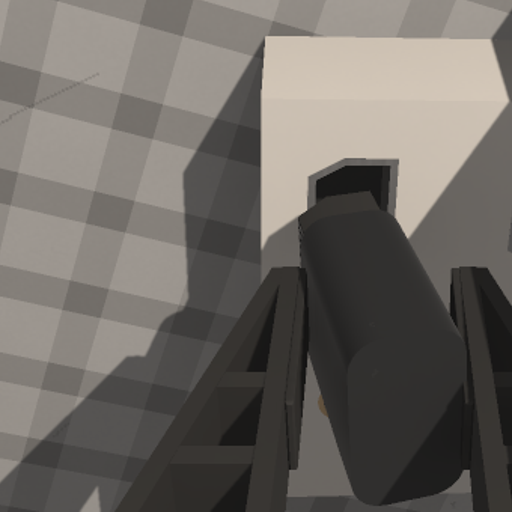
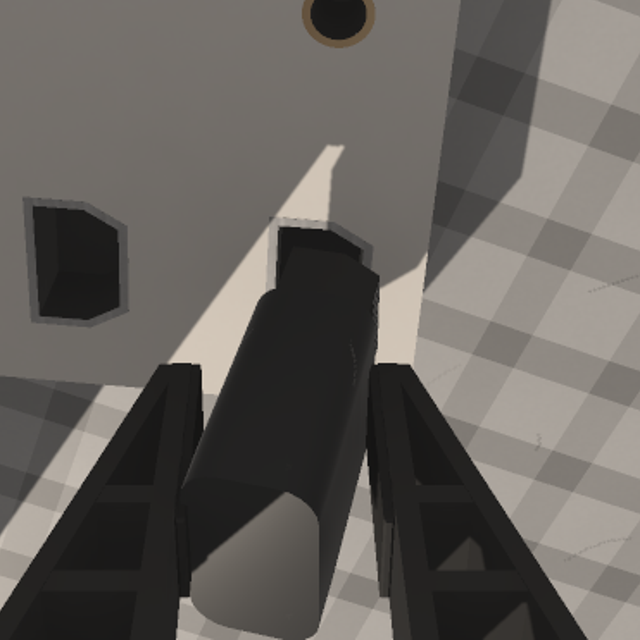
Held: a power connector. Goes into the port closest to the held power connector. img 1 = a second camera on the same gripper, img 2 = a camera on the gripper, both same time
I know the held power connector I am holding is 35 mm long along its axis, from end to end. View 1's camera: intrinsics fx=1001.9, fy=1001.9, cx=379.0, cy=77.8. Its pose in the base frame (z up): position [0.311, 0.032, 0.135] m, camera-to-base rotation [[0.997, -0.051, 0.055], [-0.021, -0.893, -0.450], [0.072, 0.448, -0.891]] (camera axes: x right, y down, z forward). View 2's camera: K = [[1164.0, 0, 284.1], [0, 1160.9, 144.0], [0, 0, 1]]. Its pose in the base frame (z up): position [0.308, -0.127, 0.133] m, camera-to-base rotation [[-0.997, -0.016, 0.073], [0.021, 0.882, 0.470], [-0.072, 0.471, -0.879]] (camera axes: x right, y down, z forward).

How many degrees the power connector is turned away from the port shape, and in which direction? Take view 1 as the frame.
3° counterclockwise
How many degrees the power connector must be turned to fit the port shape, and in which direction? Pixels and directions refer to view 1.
3° clockwise
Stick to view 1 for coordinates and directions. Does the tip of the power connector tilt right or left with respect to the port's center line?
left
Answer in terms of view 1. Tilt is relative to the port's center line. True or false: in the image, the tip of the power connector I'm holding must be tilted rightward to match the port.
True
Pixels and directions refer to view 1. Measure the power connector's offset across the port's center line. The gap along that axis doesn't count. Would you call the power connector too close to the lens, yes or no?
No
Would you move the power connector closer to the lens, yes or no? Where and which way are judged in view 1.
Yes
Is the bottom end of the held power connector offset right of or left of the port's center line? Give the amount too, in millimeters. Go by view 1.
left, 2 mm
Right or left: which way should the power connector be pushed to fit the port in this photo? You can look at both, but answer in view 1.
It should be pushed to the right.
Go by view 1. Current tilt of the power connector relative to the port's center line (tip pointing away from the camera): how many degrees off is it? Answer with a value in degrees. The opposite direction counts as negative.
+5
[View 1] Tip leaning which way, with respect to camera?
Away from the camera.
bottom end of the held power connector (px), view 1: [335, 246]
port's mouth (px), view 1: [351, 214]
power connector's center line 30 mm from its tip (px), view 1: [394, 387]
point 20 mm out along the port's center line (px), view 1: [359, 308]
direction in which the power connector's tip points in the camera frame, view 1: [-0.25, -0.35, 0.90]
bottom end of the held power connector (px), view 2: [336, 305]
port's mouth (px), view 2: [317, 285]
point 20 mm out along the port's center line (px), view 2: [308, 397]
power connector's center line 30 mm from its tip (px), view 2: [267, 514]
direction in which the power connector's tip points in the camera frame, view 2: [0.25, -0.54, 0.81]
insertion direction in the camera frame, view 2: [0.07, -0.47, 0.88]
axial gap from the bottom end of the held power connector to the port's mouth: 6 mm
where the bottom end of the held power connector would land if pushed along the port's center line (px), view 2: [338, 277]
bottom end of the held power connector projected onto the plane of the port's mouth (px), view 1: [334, 222]
